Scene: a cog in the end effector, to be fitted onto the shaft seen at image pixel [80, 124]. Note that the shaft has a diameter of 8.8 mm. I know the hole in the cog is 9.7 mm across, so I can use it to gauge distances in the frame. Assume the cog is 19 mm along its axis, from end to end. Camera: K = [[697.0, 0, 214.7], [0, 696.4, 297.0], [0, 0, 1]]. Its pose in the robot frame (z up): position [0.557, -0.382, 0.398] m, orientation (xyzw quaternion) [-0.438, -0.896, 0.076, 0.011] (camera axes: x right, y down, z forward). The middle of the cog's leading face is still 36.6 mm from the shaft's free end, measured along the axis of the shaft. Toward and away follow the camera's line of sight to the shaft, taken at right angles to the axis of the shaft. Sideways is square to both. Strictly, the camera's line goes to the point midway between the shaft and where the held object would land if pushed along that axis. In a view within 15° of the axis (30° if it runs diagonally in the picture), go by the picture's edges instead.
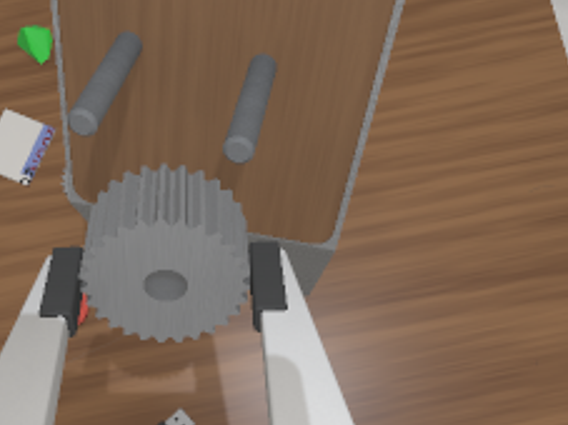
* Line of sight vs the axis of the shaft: 38.0 degrees
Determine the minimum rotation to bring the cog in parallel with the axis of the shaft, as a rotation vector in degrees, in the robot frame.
[5, 5, -10]
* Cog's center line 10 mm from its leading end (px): x=166, y=257
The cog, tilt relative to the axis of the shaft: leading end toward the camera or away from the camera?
Away
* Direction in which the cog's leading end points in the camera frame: [-0.02, -0.70, 0.71]
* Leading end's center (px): x=168, y=230
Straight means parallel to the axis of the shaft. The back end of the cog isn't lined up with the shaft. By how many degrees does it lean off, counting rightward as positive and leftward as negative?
+10.2°
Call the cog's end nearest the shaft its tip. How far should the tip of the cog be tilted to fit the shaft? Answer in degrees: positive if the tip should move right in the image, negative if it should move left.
+10.2°
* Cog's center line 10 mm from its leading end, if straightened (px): x=157, y=258
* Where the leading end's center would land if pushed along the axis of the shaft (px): x=199, y=145
